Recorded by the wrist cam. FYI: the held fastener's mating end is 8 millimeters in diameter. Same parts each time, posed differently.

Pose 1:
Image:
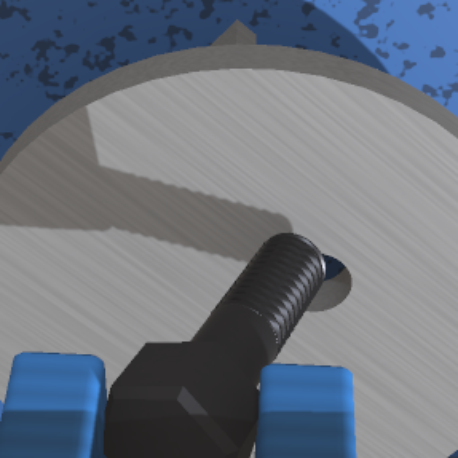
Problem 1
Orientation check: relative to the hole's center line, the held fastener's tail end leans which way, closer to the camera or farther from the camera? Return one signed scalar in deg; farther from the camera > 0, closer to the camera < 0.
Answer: -9.2
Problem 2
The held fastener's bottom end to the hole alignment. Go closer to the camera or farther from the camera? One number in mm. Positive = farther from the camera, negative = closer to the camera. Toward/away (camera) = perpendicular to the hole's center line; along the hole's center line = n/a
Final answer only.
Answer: 5.4
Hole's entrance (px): (314, 283)
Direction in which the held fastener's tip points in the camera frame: [0.38, -0.36, 0.85]

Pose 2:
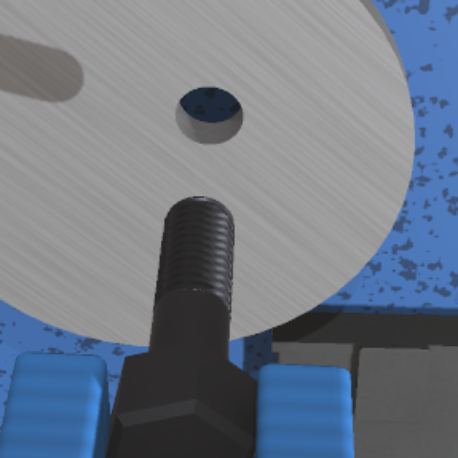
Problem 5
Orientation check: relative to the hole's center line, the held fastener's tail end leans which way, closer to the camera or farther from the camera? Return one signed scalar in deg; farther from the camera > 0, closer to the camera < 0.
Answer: 0.0
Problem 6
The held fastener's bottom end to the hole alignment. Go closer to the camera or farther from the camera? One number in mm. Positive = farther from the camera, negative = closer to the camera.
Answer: 0.0
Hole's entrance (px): (209, 116)
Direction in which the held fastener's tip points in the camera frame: [0.04, -0.52, 0.85]

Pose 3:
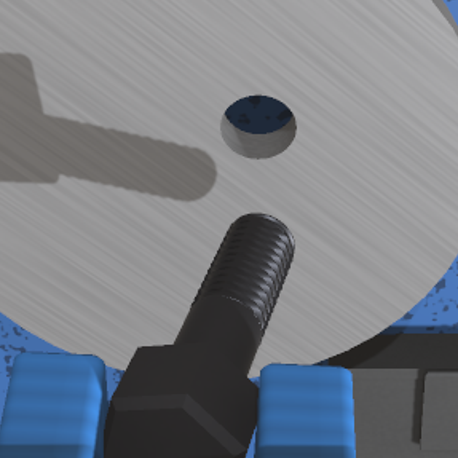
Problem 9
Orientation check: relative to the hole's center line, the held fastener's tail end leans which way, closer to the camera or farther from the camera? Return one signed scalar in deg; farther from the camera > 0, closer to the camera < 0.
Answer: -3.9
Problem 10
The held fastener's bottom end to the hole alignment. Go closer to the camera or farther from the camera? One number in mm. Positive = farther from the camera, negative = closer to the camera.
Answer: -8.9
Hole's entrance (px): (258, 127)
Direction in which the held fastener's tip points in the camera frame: [0.26, -0.45, 0.85]

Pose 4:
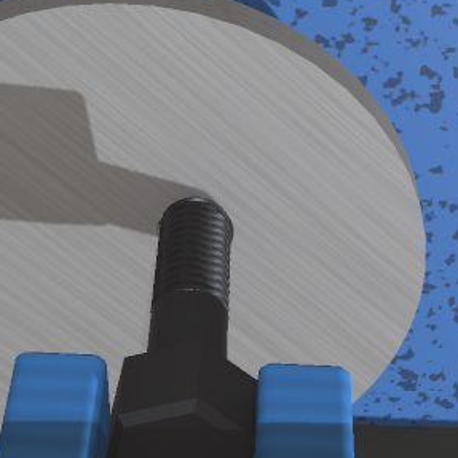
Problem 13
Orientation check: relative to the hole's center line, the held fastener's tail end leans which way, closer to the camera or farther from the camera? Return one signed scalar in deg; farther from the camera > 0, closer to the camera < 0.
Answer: -0.1
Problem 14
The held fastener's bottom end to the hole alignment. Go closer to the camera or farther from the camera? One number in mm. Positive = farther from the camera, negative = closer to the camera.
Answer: 1.9
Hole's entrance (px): (195, 231)
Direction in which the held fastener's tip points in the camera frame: [0.02, -0.52, 0.86]

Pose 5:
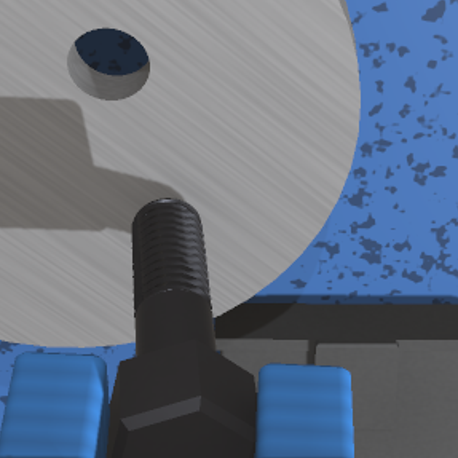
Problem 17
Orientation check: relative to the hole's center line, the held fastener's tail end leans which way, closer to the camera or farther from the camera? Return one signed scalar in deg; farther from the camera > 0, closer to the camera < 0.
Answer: -1.7
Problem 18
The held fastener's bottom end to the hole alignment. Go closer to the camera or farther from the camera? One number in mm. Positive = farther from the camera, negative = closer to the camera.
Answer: -17.8
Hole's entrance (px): (108, 65)
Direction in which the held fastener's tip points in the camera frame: [-0.09, -0.51, 0.86]

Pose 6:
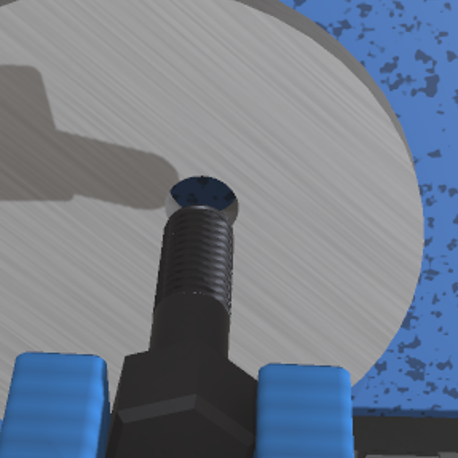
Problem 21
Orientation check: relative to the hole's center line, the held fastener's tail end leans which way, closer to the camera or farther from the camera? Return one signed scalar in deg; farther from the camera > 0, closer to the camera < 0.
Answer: 1.0
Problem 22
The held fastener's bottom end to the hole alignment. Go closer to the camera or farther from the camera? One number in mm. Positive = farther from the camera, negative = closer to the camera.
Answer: 1.5
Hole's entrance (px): (201, 207)
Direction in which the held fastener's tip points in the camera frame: [0.03, -0.48, 0.88]

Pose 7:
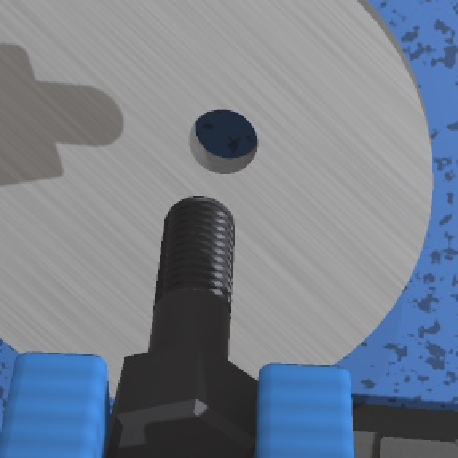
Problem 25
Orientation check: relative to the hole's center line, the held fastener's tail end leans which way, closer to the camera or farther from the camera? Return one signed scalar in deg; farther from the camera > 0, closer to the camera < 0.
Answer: 10.0
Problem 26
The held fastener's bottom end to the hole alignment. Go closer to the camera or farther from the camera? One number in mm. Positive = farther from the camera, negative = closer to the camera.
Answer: -2.2
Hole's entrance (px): (223, 142)
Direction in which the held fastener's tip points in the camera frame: [0.04, -0.52, 0.85]

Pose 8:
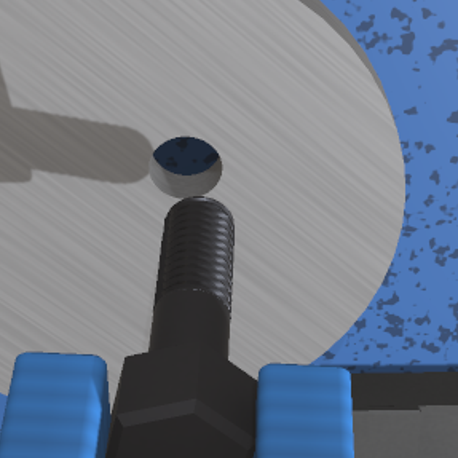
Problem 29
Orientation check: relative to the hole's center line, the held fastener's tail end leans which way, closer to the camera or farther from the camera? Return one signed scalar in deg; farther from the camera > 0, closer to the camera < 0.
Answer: 2.6
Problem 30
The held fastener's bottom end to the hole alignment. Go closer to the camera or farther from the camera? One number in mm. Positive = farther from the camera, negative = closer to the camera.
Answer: -0.7
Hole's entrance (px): (185, 168)
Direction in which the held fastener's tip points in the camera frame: [0.04, -0.52, 0.85]
